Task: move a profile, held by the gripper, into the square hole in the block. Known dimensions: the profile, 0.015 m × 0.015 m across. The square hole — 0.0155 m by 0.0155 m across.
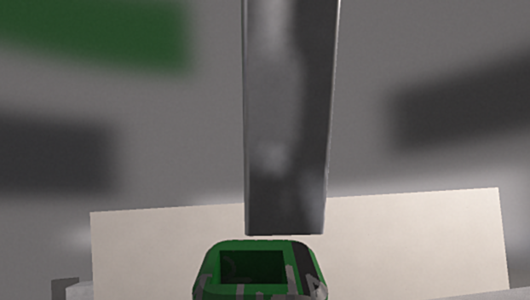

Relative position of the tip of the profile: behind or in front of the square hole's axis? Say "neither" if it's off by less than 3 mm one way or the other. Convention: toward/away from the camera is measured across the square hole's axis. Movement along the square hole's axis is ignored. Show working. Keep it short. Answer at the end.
Tip at (280, 221), square hole at (250, 265)
Gap along the axis ≈ 10.2 mm
Pushed straight in, it lands at (279, 265)
Its miss has a component of 0.2 px toward the viewer
Scale that way ≈ 2.19 px/mm
Offset = 0.2 / 2.19 = 0.1 mm
Final answer: neither
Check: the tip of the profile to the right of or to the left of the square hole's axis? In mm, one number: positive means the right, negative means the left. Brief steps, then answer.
Tip at (280, 221), square hole at (250, 265)
Gap along the axis ≈ 10.2 mm
Pushed straight in, it lands at (279, 265)
Its miss has a component of 29.3 px to the right
Scale that way ≈ 4.55 px/mm
Offset = 29.3 / 4.55 = 6.4 mm
Final answer: 6.4
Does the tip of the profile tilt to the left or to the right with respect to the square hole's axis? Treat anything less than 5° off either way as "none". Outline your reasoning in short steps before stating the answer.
Tip at (280, 221)
30 mm back along its center line: (283, 63)
If it were straight, that would be at (283, 63)
The difference has a component of 0.2 px to the right
At about 5.62 px/mm, that's 0.2 / 5.62 = 0.0 mm
Its tail end leans asin(0.0 / 30) = 0° that way
Final answer: none
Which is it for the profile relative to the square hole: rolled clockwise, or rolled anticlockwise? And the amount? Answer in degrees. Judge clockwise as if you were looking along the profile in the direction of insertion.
anticlockwise, 3°
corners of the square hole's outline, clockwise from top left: (219, 249), (282, 249), (288, 284), (209, 284)
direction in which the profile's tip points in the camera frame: [0.00, 0.95, 0.31]
